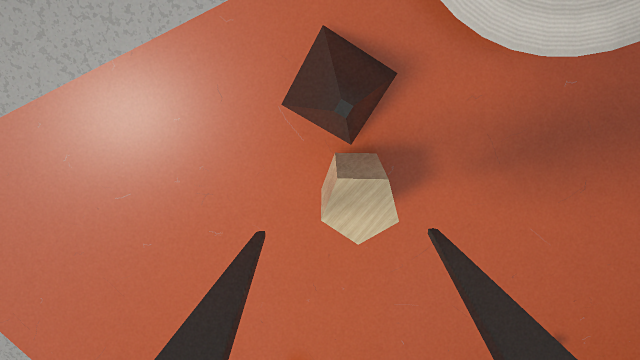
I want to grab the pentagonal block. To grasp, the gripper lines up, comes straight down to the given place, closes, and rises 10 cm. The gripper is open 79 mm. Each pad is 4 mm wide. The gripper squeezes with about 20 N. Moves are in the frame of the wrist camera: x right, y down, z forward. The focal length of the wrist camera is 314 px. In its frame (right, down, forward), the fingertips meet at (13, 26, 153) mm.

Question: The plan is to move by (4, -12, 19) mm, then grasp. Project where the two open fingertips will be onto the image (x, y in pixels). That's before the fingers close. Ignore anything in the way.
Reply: (279, 206) and (423, 203)

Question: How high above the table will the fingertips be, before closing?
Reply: 34 mm

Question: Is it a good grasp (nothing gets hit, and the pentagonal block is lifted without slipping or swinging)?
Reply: Yes.
